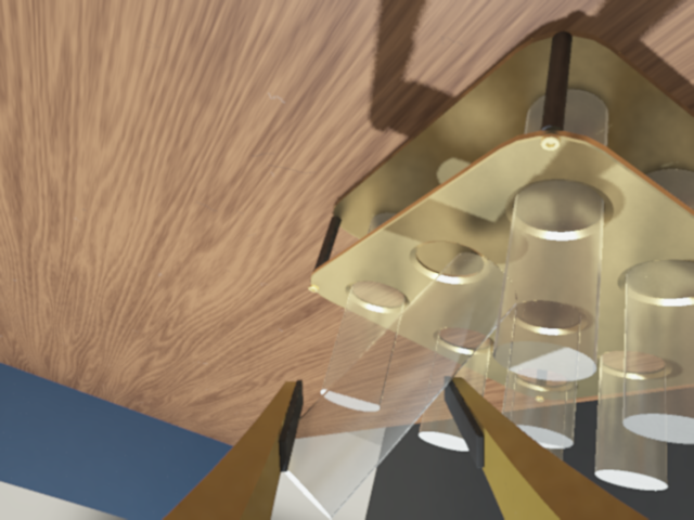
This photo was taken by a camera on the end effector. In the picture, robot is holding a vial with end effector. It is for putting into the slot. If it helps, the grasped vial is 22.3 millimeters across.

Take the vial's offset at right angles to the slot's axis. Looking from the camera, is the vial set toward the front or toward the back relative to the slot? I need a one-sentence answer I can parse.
It is set toward the front.
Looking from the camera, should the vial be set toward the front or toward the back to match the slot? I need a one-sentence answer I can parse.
It should be set toward the back.
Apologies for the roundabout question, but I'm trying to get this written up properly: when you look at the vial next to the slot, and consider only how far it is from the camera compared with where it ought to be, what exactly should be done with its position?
Move it farther from the camera
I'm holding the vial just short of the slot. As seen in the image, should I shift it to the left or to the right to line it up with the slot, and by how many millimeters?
To the left, 12 mm
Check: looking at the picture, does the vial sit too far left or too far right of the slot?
Too far right
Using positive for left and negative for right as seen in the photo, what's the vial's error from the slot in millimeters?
-12 mm
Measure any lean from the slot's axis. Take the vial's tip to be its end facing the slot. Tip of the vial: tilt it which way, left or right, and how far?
27.7° to the left
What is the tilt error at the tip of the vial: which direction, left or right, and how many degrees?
Right, 27.7°
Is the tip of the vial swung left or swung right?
It's swung right.
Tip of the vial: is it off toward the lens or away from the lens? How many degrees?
Away from the lens, 4.1°
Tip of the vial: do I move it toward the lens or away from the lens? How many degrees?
Toward the lens, 4.1°
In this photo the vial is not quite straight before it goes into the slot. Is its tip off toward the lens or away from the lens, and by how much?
Away from the lens, 4.1°
